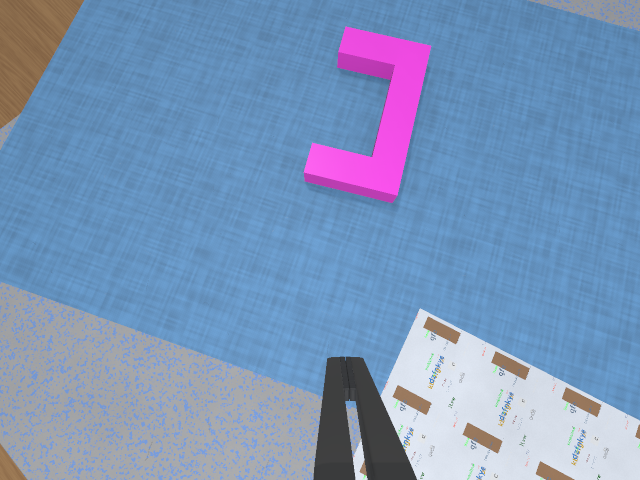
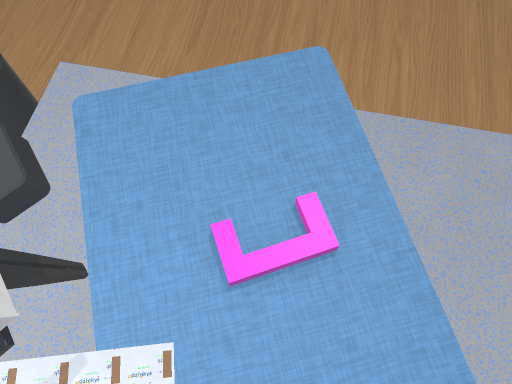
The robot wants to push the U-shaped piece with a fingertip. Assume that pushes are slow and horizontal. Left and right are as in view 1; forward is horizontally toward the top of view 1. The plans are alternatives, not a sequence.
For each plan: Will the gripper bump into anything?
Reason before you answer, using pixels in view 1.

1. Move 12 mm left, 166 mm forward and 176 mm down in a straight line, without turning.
Path of the gripper's tip: [344, 361] to [317, 157]
Height above the table: 145 mm to -31 mm
After 180 mm, a finger hits the U-shaped piece at [328, 179].
Answer: Yes

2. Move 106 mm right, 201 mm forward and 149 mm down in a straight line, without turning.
Path of the gripper's tip: [344, 361] to [445, 109]
Height above the table: 145 mm to -4 mm
After 263 mm, a finger hits the table at [444, 115].
Answer: Yes

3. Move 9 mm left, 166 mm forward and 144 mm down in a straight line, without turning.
Path of the gripper's tip: [344, 361] to [320, 141]
Height above the table: 145 mm to 1 mm
After 190 mm, a finger hits the U-shaped piece at [322, 158].
Answer: Yes
